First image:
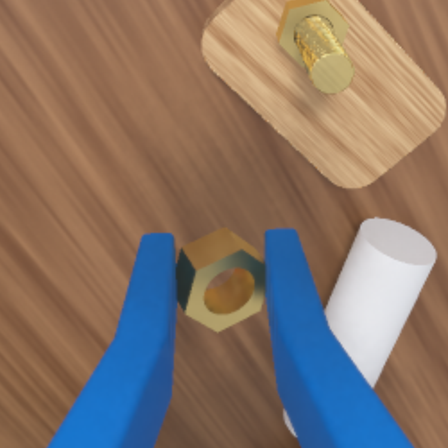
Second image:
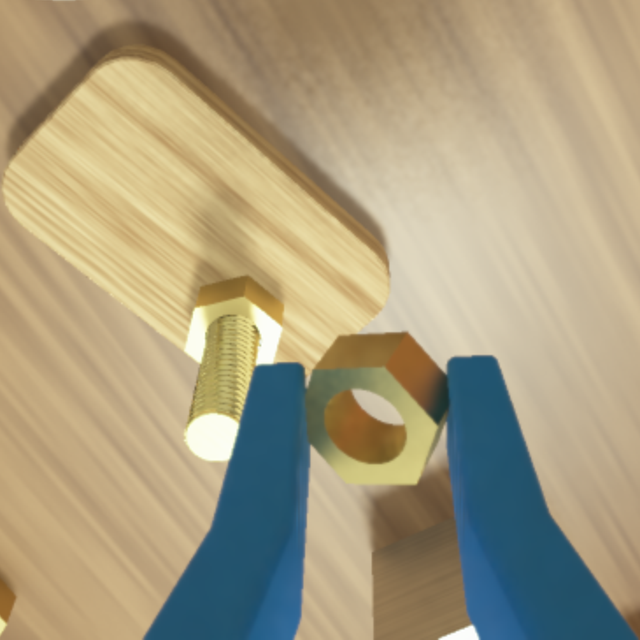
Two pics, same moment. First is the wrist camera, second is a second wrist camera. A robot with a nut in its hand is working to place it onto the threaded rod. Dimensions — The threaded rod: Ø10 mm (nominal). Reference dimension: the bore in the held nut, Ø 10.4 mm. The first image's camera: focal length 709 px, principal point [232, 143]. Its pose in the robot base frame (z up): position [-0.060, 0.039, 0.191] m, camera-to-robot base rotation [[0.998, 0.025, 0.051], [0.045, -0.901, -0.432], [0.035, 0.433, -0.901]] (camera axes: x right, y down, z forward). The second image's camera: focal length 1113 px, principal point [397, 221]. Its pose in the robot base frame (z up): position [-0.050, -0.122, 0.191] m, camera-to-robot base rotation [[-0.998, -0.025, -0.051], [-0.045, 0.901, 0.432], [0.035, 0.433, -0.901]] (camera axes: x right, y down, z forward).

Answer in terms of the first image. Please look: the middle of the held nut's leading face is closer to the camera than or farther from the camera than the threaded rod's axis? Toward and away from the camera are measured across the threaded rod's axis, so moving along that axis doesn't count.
farther
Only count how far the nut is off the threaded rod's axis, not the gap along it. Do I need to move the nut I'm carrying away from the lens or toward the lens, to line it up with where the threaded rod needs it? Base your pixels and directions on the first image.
I need to move it toward the lens.
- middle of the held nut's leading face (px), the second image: [389, 388]
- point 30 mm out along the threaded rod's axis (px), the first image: [359, 131]
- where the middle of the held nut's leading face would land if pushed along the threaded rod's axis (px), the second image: [383, 273]
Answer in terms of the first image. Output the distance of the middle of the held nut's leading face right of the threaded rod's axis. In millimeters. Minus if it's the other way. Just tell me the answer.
-32.0
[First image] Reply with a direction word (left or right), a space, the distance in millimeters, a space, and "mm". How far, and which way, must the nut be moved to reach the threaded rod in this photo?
right 32.0 mm
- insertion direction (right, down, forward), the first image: [-0.04, -0.43, 0.90]
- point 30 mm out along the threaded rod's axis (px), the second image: [190, 573]
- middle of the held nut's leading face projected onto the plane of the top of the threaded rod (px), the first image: [211, 191]
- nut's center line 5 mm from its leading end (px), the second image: [375, 411]
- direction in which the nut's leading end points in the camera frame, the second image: [0.33, -0.40, 0.85]
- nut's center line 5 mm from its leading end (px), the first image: [222, 281]
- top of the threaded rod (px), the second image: [215, 437]
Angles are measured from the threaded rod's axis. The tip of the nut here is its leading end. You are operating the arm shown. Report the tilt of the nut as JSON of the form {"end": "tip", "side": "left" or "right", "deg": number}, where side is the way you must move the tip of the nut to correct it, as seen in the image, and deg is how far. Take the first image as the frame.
{"end": "tip", "side": "right", "deg": 21}
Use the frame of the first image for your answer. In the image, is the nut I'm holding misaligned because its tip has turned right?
No
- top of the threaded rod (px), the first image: [332, 74]
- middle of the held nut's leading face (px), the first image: [212, 266]
